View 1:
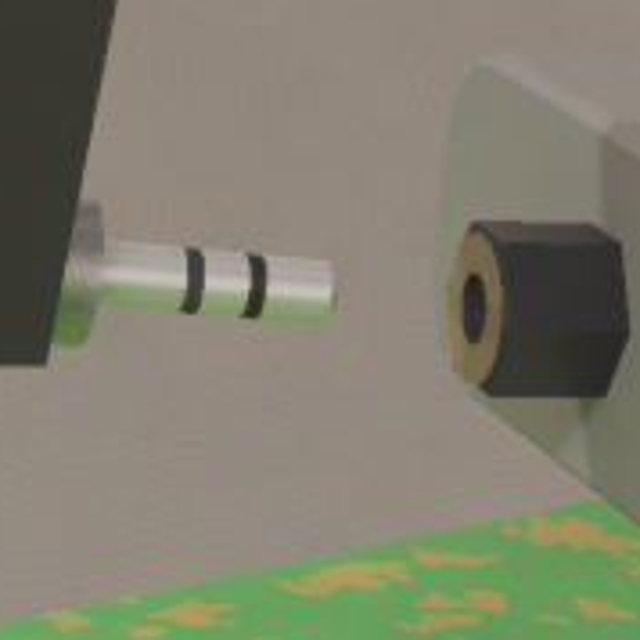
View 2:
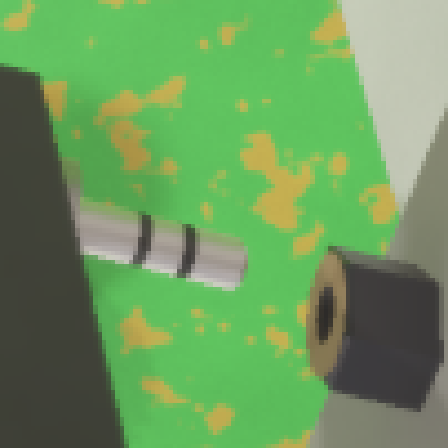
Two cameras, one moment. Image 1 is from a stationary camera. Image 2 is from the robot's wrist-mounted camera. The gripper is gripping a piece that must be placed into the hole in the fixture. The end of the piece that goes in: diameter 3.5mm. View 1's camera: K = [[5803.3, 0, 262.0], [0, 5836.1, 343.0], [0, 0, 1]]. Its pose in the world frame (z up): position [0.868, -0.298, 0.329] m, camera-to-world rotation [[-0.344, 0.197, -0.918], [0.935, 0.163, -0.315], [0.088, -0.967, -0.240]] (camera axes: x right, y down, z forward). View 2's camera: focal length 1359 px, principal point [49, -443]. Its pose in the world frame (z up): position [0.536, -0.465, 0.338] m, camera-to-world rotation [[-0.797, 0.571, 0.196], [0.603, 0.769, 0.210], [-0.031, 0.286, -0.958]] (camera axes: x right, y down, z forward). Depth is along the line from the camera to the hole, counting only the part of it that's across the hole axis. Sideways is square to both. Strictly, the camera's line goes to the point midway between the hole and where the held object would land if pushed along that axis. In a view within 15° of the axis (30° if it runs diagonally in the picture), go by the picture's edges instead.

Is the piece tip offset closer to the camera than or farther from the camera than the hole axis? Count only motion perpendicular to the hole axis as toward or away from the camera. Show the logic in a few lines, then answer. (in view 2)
View 2: tip at [241, 265], hole at [325, 314]
View 1: tip at [331, 294], hole at [474, 308]
Let g be the gap along the axis, d the offset away from view 2's camera, and s the offset downward in view 2
s ≈ -1.9 mm
In view 2 it looks 6.4 mm out along the axis: 0.95 g + 0.33 d = 6.4
In view 1 it looks -0.7 mm across the axis (down is positive): 0.88 d - 0.47 s = -0.7
Solving: g = 7.4 mm, d = -1.8 mm
Answer: closer
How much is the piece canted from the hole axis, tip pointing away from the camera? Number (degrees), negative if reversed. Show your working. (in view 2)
If it were straight, the piece would be seen about 74° from end-on
It's seen about 69° from end-on
Its rear end leans 74 - 69 = 5° closer to the camera, so its tip points farther from the camera
Answer: 5
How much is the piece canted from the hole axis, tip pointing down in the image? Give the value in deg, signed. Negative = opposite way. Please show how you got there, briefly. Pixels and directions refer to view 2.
Tip at [241, 265]
10 mm back along its center line: [114, 233]
If it were straight, that would be at [111, 234]
The difference has a component of 1.3 px up in the image
At about 15.16 px/mm, that's 1.3 / 15.16 = 0.1 mm
Its rear end leans asin(0.1 / 10) = 1° that way, so its tip points down in the image
Answer: 1
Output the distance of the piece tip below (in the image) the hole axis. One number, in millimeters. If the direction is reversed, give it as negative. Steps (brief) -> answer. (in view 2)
Tip at [241, 265], hole at [325, 314]
Gap along the axis ≈ 7.4 mm
Pushed straight in, it lands at [336, 288]
Its miss has a component of 28.1 px up in the image
Scale that way ≈ 15.08 px/mm
Offset = 28.1 / 15.08 = 1.9 mm
Answer: -1.9
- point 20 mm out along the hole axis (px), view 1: [125, 305]
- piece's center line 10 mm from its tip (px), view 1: [155, 277]
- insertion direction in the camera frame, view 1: [0.95, 0.01, 0.32]
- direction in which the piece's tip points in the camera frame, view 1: [0.96, 0.08, 0.27]
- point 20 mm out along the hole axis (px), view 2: [68, 252]
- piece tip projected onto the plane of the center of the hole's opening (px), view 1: [458, 295]
